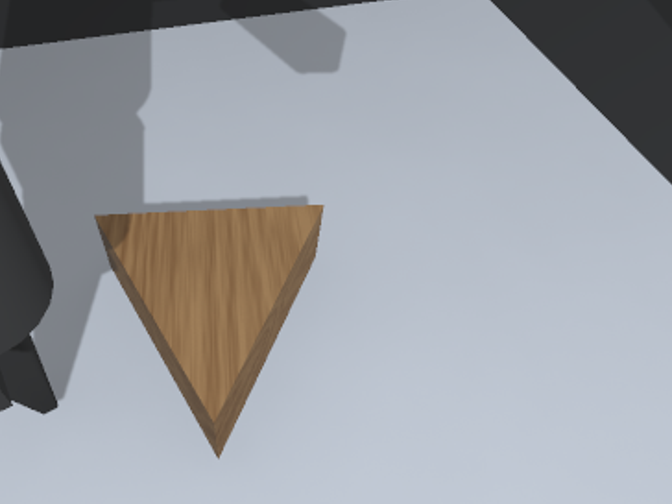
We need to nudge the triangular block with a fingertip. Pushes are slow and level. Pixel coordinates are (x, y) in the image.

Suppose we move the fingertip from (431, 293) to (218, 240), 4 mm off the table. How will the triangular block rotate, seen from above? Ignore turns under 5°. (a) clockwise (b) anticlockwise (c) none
b

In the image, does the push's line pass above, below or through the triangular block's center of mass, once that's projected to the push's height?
Above it

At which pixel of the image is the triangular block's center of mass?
(212, 294)

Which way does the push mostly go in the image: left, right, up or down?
left
